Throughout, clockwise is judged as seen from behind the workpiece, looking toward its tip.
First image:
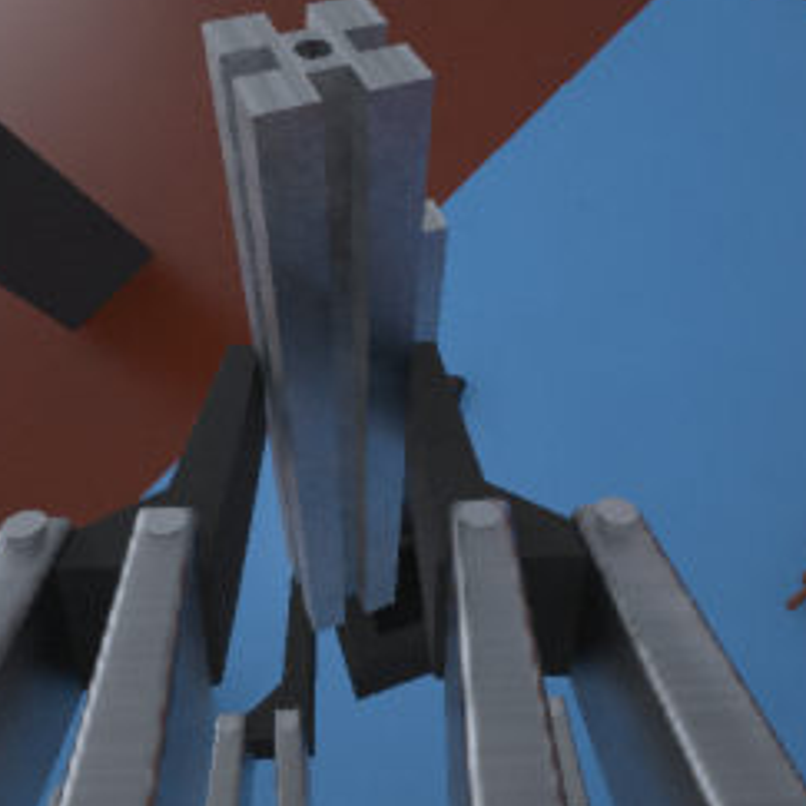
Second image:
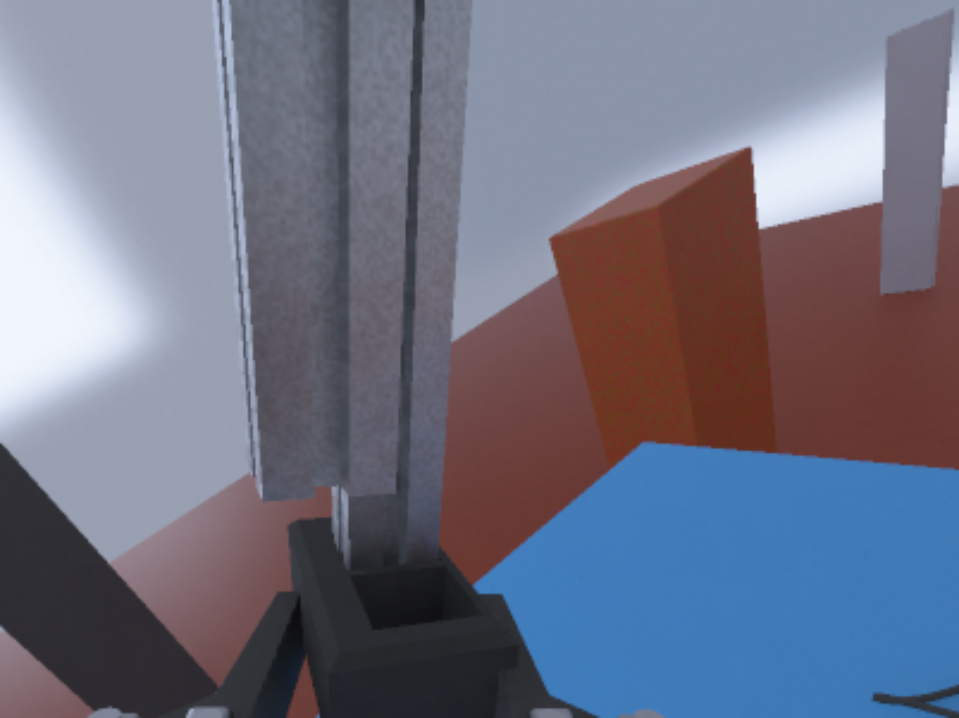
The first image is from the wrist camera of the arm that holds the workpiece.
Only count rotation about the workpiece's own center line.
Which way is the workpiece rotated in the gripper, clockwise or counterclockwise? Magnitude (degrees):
21° counterclockwise
